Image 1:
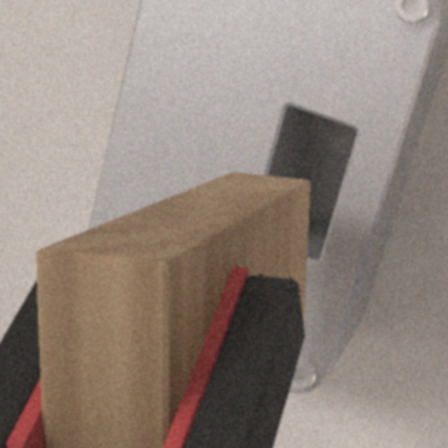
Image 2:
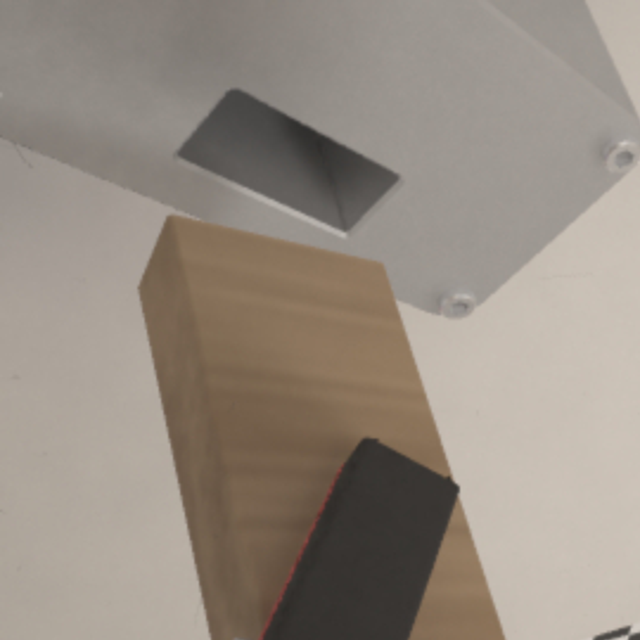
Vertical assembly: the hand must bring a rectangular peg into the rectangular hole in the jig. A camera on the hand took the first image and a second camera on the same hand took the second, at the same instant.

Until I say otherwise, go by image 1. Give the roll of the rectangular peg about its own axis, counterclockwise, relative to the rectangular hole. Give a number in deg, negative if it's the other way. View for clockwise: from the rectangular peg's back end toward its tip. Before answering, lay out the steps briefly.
Across its tip, its midline runs from (265, 324) to (270, 178)
Matched to the rectangular hole, that would run from (249, 321) to (288, 182)
So it's rolled about 13° counterclockwise
Answer: 13
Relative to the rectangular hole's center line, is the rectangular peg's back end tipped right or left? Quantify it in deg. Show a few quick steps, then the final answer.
Tip at (268, 253)
50 mm back along its center line: (148, 344)
If it were straight, that would be at (154, 344)
The difference has a component of 5.8 px left
At about 8.75 px/mm, that's 5.8 / 8.75 = 0.7 mm
Its back end leans asin(0.7 / 50) = 1° that way, so its tip points right
Answer: 1° left
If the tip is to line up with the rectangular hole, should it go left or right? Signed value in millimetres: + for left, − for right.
-1.4
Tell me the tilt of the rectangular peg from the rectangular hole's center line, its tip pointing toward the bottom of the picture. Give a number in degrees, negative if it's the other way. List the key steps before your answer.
Tip at (268, 253)
50 mm back along its center line: (148, 344)
If it were straight, that would be at (154, 344)
The difference has a component of 0.0 px toward the bottom of the picture
At about 8.33 px/mm, that's 0.0 / 8.33 = 0.0 mm
Its back end leans asin(0.0 / 50) = 0° that way
Answer: 0
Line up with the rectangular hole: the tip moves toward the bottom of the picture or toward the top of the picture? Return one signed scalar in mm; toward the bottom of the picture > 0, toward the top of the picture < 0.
-8.3
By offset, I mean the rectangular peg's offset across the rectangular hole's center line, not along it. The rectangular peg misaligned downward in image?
Yes
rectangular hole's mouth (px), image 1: (302, 185)
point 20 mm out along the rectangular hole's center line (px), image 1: (275, 201)
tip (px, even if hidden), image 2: (265, 273)
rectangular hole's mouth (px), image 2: (295, 170)
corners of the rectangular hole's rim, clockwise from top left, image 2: (233, 89), (402, 180), (347, 236), (175, 158)
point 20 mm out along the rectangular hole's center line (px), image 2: (327, 279)
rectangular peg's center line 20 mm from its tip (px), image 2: (299, 399)
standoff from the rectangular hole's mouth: 21.8 mm
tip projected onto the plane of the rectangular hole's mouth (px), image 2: (233, 149)
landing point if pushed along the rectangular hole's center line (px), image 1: (298, 229)
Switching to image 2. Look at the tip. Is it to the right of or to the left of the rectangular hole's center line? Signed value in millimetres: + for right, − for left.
-7.1
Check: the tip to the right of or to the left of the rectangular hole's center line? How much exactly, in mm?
7.1 mm left
